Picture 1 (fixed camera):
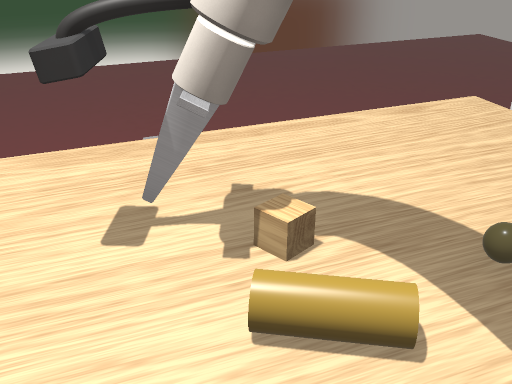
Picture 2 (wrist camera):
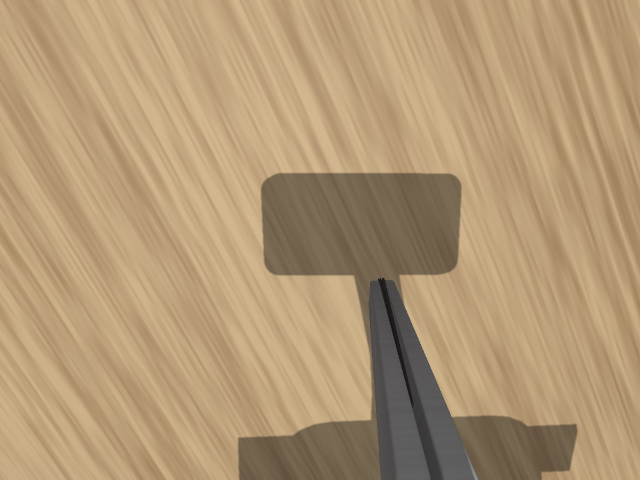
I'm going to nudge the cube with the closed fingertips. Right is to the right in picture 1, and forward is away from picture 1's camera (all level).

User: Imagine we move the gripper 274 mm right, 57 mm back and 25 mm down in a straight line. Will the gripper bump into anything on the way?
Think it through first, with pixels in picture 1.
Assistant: Path of the gripper's tip: [147, 199] to [506, 267]
Height above the table: 22 mm to -2 mm
After 82 mm, a finger hits the cube at [268, 200].
Answer: Yes
